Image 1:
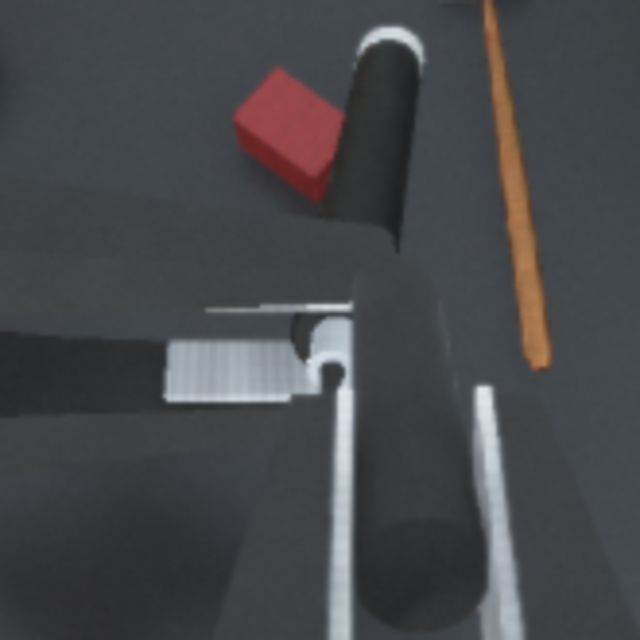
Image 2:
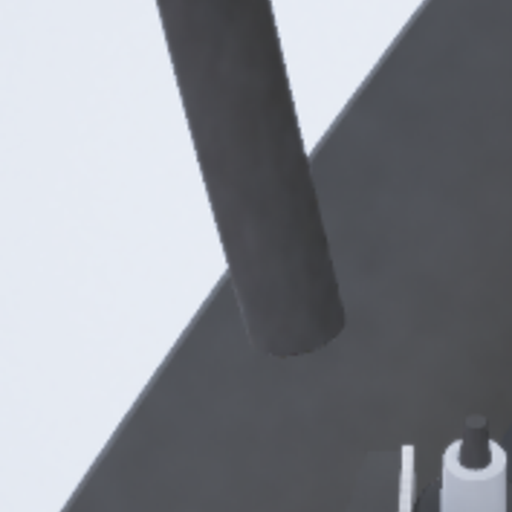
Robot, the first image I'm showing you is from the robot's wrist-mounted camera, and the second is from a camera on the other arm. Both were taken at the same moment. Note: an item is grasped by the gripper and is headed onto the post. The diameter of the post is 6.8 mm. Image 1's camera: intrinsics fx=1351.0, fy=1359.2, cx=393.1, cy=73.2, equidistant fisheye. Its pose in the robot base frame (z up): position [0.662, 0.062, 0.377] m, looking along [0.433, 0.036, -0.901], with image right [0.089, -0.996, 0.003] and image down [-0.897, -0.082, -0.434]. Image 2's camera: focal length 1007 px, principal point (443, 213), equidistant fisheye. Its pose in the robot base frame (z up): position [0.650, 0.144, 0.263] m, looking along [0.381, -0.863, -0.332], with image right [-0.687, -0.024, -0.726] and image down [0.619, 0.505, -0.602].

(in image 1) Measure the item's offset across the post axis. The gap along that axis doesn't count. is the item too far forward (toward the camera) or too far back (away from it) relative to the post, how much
too far forward, 18 mm
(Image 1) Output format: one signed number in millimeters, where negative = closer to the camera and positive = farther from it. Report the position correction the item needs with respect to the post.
18
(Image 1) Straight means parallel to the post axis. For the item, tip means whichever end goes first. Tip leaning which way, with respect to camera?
Away from the camera.
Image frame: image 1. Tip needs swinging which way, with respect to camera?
Toward the camera.
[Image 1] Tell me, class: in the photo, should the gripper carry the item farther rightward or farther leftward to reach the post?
It should carry it farther leftward.
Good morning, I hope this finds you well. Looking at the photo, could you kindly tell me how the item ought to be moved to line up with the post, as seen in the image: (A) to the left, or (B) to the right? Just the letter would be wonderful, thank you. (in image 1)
A
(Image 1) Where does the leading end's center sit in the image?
(394, 294)
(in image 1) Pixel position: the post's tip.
(328, 394)
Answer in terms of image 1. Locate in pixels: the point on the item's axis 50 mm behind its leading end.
(417, 525)
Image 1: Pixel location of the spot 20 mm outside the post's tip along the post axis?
(309, 497)
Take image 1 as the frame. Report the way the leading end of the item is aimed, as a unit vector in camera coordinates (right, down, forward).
[-0.03, -0.20, 0.98]
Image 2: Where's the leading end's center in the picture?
(298, 330)
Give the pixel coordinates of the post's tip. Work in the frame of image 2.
(475, 421)
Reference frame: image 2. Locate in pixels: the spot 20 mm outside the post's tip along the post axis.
(480, 243)
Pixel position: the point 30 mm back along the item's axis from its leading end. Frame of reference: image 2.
(222, 39)
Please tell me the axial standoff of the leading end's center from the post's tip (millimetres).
5 mm
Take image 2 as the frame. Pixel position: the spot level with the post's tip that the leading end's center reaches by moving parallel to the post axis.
(302, 370)
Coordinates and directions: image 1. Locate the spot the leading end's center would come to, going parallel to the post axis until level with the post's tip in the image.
(397, 272)
